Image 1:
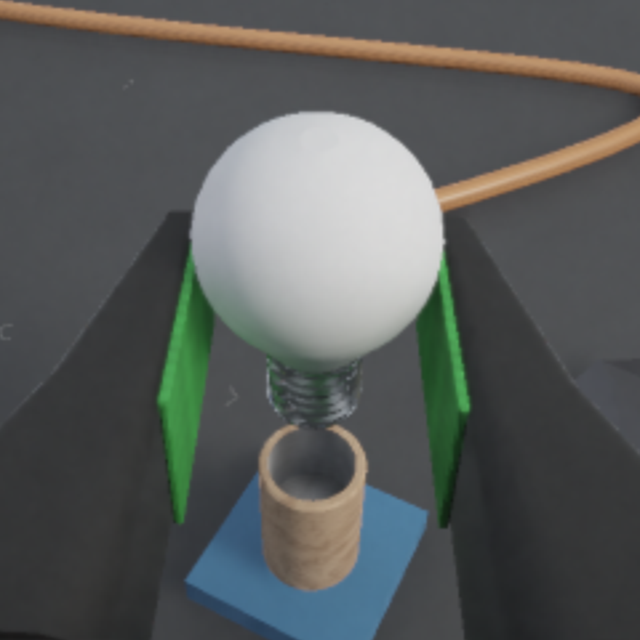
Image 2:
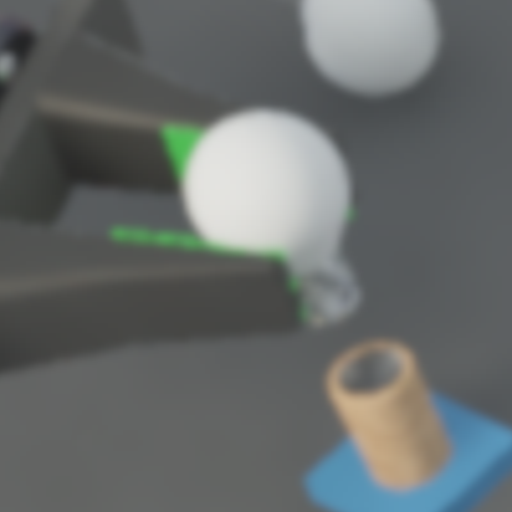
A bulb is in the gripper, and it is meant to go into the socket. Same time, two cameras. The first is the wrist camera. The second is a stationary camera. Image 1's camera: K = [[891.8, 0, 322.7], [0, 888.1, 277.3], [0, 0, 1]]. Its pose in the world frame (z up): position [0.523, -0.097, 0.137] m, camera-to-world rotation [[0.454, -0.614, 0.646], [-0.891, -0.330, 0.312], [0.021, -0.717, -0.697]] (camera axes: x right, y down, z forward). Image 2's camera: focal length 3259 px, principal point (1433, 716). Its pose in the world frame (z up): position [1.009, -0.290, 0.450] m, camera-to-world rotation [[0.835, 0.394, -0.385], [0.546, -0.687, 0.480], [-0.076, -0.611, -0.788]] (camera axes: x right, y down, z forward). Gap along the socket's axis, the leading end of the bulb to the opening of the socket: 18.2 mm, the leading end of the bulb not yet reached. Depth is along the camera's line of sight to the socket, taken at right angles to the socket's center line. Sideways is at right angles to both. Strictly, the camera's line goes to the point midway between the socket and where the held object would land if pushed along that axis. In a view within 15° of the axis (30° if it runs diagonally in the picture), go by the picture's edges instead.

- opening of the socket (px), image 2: (370, 372)
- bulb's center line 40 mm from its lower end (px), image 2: (239, 135)

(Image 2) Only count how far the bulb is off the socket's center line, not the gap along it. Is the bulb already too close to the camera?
No
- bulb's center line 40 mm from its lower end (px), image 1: (319, 142)
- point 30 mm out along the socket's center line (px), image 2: (314, 255)
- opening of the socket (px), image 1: (312, 462)
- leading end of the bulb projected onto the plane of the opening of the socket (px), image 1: (312, 473)

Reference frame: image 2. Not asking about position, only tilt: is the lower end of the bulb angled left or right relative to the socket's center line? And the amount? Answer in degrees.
right, 2 deg

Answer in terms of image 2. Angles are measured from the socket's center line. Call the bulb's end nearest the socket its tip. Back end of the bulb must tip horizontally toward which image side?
Right
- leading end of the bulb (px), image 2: (327, 302)
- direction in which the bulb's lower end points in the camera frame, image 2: [0.11, 0.61, 0.78]
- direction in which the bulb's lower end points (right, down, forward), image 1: [-0.02, 0.69, 0.72]
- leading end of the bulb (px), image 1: (314, 393)

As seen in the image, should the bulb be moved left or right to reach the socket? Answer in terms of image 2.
Right
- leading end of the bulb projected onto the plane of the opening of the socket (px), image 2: (361, 372)
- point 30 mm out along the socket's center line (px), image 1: (315, 319)

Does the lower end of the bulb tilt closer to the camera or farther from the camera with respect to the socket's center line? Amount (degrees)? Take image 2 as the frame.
closer, 1 deg
